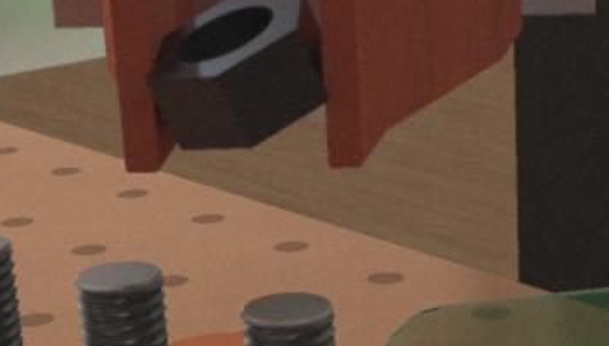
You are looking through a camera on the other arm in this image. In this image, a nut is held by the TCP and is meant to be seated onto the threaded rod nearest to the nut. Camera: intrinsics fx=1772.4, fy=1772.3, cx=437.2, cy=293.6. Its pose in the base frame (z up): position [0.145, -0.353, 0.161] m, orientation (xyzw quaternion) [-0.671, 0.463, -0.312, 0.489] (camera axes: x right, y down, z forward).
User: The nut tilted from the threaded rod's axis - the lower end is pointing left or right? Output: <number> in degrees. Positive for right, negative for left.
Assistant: 20
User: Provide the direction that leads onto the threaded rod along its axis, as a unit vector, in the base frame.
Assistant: [0.00, 0.00, -1.00]
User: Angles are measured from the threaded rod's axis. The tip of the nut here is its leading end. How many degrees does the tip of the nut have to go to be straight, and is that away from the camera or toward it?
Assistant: 12°, toward the camera
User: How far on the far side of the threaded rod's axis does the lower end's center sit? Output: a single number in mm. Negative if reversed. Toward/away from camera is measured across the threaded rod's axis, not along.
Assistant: 3.4
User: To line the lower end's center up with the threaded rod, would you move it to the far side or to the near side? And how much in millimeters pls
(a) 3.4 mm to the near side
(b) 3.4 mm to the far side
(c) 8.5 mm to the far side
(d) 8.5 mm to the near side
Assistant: a
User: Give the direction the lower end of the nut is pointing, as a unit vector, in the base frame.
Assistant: [0.34, -0.21, -0.92]
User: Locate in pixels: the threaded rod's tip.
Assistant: (287, 306)
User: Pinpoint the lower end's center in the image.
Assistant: (259, 105)
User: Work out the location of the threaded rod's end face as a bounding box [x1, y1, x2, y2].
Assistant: [240, 291, 333, 322]
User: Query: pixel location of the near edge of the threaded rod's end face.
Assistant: (288, 322)
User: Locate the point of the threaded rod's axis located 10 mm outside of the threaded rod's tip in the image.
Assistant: (282, 229)
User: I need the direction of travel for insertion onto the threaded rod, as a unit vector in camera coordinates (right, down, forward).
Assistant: [0.03, 0.94, 0.33]
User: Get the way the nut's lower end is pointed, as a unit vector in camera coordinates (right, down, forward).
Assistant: [0.35, 0.78, 0.52]
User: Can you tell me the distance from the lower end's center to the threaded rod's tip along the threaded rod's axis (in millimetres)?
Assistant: 24.9 mm
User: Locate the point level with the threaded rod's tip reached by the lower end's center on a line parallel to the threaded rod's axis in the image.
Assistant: (272, 298)
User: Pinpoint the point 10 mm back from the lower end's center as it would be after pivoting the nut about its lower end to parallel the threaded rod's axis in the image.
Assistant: (253, 23)
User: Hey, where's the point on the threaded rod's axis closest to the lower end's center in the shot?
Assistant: (274, 111)
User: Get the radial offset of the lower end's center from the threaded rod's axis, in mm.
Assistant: 3.8 mm
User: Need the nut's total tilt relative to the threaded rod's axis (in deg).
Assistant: 23°
